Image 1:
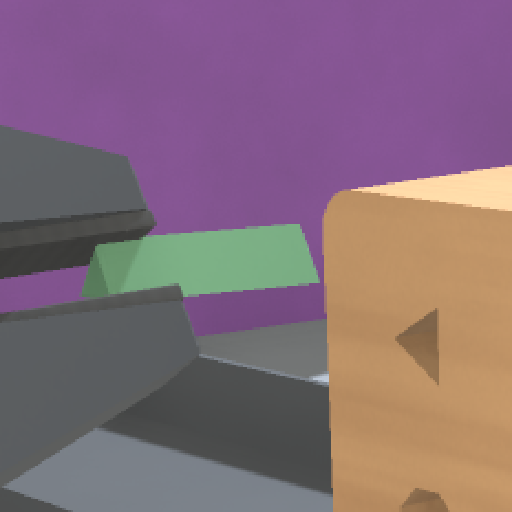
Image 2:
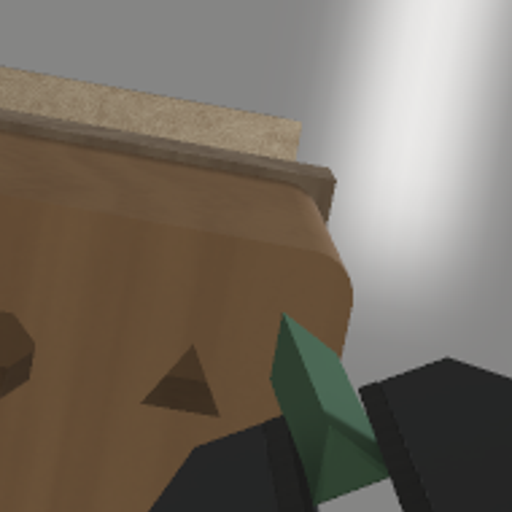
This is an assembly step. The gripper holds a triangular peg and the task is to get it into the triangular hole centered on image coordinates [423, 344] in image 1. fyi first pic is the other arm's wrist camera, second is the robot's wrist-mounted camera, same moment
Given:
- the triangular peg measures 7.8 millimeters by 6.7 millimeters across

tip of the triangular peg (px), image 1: x=302, y=260
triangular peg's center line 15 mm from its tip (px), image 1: x=199, y=270
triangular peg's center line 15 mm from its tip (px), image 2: x=319, y=403
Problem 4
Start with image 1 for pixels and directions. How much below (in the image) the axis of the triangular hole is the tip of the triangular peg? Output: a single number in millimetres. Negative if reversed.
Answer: -12.3
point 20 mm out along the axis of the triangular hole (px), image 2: x=187, y=462
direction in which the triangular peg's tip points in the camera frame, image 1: [0.83, -0.13, 0.55]
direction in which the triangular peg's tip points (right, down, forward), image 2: [-0.07, -0.17, 0.98]
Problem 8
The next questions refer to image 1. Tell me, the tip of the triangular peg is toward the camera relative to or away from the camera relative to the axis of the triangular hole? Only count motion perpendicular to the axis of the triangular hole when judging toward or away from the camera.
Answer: away
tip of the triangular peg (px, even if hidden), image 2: x=295, y=346
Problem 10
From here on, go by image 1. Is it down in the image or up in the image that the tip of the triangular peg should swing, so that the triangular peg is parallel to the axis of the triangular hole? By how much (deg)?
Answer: 3° up
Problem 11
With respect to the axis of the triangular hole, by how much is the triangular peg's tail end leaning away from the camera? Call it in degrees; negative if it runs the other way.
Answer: -2
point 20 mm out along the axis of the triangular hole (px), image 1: x=286, y=370
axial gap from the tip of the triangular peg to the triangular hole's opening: 9.5 mm
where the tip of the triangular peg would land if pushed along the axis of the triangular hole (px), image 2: x=287, y=318
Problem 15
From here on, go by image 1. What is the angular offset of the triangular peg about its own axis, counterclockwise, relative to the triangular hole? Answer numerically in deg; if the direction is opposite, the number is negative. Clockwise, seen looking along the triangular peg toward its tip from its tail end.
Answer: 31
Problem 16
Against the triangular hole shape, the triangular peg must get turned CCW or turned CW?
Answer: CW
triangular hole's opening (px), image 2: x=184, y=388
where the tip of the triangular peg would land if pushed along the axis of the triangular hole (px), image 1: x=365, y=250
